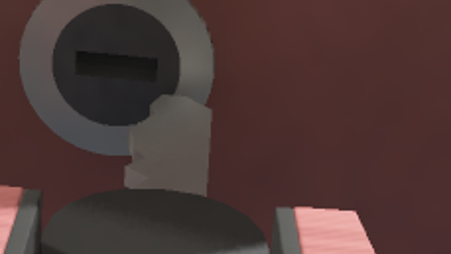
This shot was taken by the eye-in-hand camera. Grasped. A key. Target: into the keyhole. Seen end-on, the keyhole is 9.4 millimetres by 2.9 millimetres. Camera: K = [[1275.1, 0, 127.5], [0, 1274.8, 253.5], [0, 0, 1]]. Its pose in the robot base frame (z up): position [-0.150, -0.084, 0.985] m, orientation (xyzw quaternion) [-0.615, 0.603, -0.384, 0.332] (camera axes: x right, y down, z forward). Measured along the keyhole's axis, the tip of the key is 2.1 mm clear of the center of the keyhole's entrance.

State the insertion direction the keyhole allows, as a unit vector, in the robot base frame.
[0.99, -0.11, 0.00]
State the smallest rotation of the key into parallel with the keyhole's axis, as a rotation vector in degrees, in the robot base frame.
[0, 4, 0]
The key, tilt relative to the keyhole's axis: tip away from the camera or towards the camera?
Towards
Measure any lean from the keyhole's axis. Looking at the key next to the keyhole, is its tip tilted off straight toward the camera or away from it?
Its tip is tilted off toward the camera.
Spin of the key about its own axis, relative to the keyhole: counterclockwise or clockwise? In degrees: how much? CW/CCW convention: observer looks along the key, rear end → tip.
1° counterclockwise
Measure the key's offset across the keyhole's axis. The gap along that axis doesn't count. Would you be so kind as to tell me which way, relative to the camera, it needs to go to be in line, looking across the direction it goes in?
Toward the camera
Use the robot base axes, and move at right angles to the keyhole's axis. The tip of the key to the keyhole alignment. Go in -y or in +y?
+y
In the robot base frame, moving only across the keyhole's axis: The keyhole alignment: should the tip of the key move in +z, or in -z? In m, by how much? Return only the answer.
0.0031 m +z
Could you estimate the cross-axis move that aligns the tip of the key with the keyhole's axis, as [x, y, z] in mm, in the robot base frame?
[0.7, 6.9, 3.1]
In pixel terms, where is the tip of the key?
(173, 104)
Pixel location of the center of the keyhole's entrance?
(116, 66)
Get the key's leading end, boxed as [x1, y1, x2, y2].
[161, 94, 185, 114]
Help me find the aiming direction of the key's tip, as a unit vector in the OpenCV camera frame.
[0.08, -0.53, 0.84]
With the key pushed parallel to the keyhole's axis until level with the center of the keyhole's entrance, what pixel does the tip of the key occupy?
(174, 97)
